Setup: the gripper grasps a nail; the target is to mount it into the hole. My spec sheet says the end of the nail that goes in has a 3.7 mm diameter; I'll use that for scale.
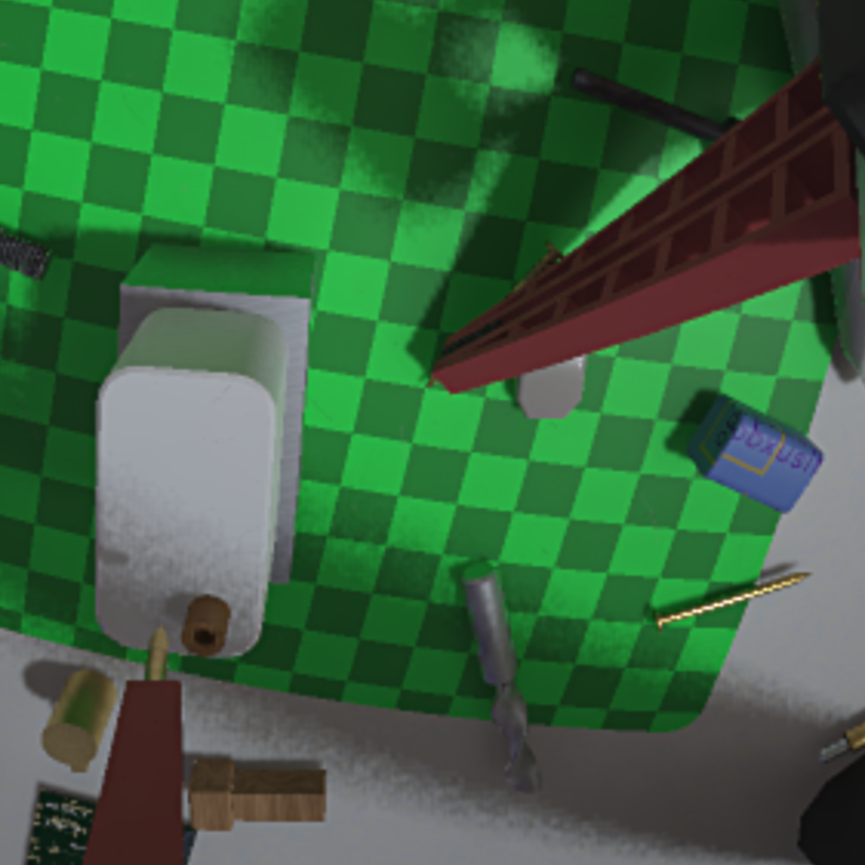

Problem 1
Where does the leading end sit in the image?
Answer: (161, 626)
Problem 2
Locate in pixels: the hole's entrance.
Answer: (202, 639)
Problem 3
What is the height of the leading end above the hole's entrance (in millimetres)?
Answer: 12 mm
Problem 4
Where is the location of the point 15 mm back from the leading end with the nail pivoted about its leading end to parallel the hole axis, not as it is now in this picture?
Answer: (147, 670)
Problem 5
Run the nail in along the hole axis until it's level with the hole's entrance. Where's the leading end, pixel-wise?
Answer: (171, 595)
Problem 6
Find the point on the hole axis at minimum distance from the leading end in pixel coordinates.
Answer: (194, 671)
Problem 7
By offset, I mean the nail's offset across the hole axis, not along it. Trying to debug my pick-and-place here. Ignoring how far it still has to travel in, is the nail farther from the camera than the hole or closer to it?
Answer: Closer
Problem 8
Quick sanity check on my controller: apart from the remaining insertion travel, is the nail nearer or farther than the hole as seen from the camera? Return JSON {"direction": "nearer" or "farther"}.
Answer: {"direction": "nearer"}
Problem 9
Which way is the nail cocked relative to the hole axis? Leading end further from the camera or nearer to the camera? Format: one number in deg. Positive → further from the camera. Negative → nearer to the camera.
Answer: 3
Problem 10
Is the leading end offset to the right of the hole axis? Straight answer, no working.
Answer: No
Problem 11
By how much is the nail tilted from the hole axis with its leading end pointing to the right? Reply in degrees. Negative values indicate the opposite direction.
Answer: -5
